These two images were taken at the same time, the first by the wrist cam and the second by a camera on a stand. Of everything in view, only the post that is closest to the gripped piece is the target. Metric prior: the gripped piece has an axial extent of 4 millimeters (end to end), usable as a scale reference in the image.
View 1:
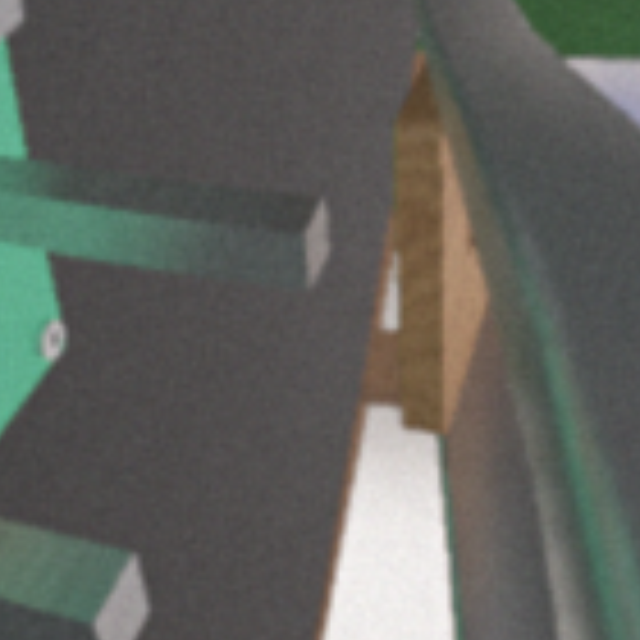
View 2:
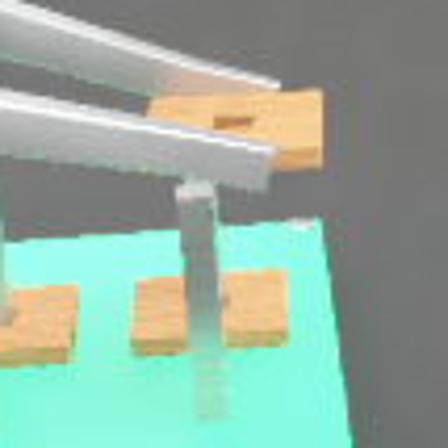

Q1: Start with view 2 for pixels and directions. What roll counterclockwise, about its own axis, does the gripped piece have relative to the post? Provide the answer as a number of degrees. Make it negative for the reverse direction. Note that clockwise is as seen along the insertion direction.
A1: -3
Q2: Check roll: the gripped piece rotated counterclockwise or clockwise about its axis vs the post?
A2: clockwise
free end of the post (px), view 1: (317,243)
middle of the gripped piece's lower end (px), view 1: (434,200)
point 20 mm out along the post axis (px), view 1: (516,261)
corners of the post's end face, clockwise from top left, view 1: (324,196), (328,251), (309,290), (304,234)
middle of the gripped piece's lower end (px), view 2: (235,142)
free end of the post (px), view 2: (193,191)
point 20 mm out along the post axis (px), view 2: (185,99)
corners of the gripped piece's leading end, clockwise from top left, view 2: (153,118), (324,110), (323,168), (139,177)
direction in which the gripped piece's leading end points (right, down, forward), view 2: [0.01, 0.93, 0.37]
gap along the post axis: 10.0 mm
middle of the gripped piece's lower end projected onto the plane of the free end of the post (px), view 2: (239,188)
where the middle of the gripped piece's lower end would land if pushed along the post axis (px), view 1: (341,192)
